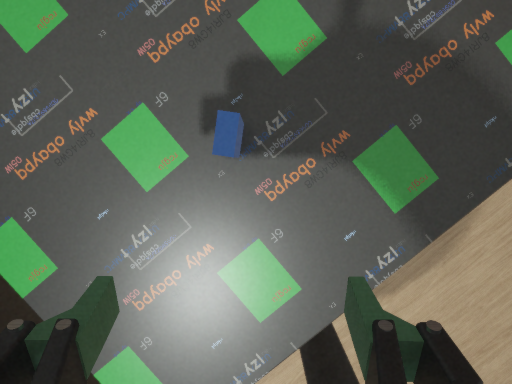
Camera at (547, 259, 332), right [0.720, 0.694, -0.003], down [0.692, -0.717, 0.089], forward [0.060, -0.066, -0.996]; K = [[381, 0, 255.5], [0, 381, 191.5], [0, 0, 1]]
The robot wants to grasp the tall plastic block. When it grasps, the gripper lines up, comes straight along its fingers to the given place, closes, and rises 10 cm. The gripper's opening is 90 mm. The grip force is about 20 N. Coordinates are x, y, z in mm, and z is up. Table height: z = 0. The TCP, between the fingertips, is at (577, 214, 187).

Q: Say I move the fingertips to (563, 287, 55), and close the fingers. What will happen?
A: A finger hits the tall plastic block on the way in.
